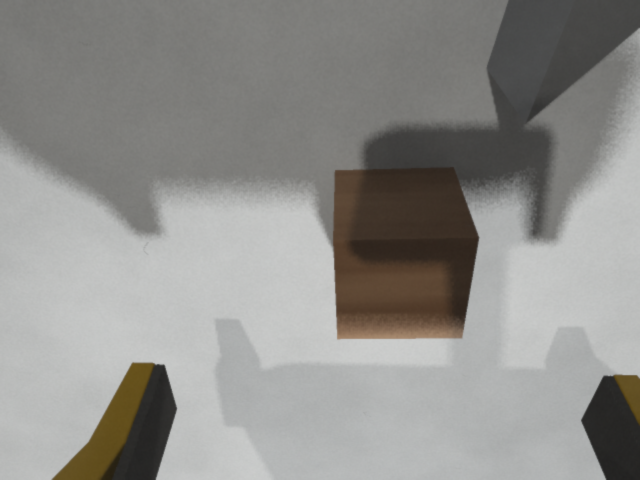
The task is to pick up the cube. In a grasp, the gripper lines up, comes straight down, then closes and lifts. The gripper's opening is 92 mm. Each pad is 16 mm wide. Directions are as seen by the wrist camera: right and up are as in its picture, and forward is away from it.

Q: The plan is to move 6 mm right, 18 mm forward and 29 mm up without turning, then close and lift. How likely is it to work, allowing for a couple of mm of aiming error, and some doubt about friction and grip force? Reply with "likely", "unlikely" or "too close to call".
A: likely
